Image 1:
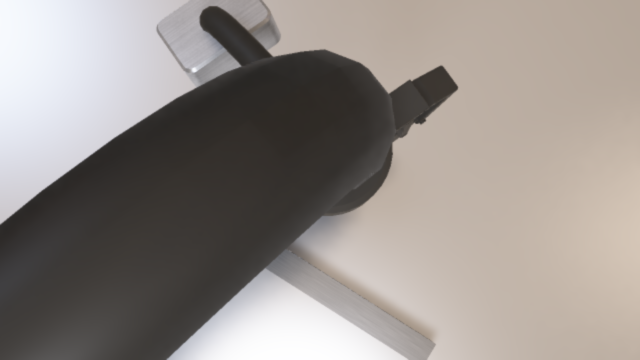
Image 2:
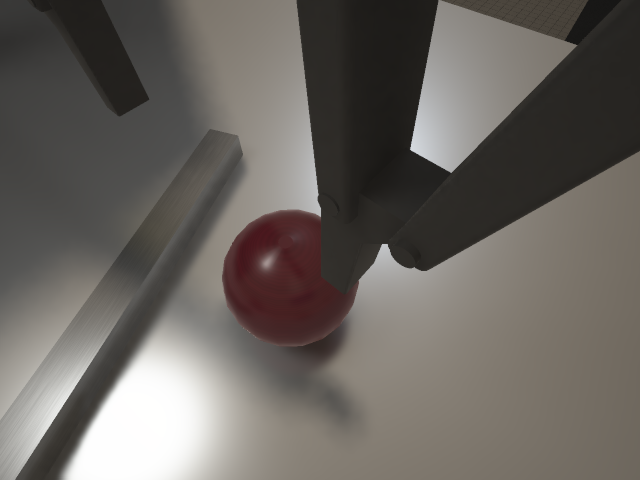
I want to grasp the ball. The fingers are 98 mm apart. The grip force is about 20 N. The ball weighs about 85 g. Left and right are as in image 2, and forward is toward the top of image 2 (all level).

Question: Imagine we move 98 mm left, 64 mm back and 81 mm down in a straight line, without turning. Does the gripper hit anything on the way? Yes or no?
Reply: No
